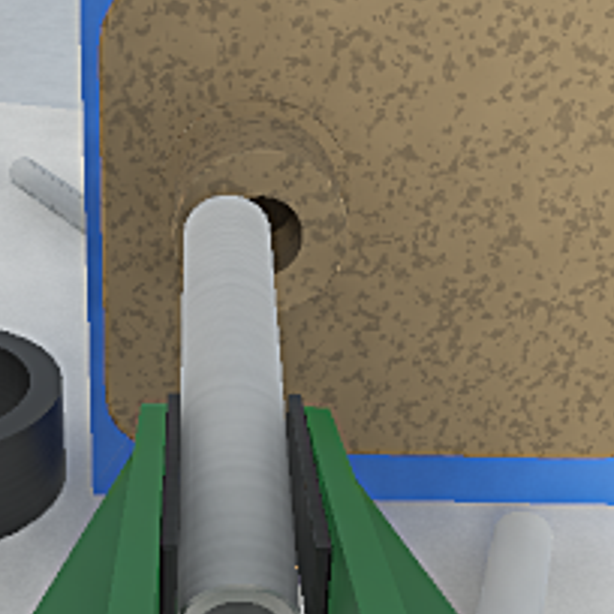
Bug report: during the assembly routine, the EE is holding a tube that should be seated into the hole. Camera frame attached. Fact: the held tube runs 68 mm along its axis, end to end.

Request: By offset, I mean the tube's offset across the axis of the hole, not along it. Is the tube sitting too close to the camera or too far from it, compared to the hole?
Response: Too close
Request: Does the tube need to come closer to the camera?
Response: No.
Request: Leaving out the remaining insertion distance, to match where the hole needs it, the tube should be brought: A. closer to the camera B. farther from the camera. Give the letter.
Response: B
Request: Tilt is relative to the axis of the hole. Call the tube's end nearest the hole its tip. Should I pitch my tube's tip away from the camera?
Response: Yes.
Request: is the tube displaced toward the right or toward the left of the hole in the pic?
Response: toward the left
